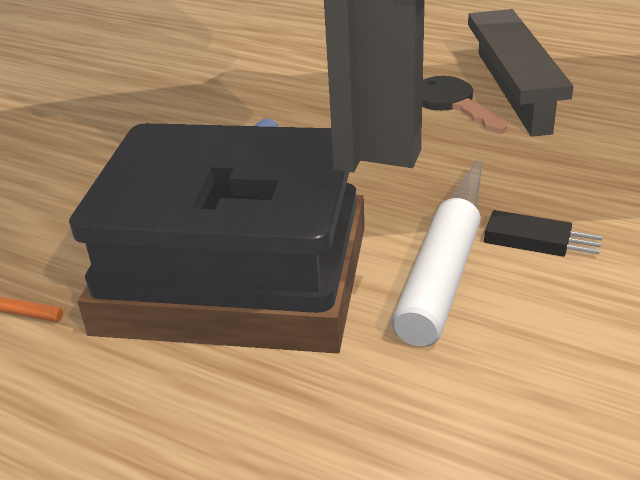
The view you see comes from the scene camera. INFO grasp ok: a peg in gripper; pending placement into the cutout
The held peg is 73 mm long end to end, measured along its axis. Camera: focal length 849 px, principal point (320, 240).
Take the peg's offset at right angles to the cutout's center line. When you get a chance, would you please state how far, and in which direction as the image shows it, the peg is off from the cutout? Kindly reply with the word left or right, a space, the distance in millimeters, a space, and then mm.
right 37 mm
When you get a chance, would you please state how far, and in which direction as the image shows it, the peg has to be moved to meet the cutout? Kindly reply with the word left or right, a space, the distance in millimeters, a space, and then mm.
left 37 mm
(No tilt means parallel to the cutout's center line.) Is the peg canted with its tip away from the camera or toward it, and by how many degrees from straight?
Tip away from the camera, 4.1°
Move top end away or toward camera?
away
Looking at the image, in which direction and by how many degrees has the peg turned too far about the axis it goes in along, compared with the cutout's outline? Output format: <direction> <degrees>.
clockwise 10.1
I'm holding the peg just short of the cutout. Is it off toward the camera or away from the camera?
It's off toward the camera.
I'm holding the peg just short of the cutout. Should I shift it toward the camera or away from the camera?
I should shift it away from the camera.
